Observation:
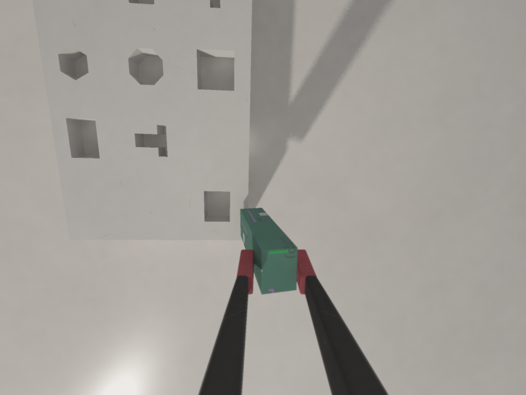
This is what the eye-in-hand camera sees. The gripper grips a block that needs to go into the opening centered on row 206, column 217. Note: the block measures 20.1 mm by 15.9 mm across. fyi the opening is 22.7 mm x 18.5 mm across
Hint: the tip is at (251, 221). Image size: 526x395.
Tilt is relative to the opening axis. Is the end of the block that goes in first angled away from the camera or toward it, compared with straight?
away

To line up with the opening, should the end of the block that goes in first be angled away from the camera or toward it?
toward
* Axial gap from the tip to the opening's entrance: 1.6 mm
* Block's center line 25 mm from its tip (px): (257, 233)

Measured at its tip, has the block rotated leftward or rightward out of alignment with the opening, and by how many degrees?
Leftward, 8°

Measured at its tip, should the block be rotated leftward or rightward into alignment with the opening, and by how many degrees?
Rightward, 8°
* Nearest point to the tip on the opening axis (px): (216, 207)
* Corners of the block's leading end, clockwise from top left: (240, 208), (261, 207), (261, 233), (240, 235)

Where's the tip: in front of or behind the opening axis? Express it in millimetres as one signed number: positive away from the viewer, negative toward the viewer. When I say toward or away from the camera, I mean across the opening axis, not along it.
6.9

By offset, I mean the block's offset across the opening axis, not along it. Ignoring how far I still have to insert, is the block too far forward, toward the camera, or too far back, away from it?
It's too far back.
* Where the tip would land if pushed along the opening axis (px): (251, 220)
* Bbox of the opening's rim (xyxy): [203, 191, 230, 221]
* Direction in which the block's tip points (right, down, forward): [-0.20, -0.18, 0.96]

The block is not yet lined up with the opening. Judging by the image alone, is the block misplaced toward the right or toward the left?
Toward the right

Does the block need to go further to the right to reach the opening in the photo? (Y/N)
N
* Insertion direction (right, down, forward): [-0.06, -0.22, 0.97]
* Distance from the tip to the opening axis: 26.9 mm
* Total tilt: 8°
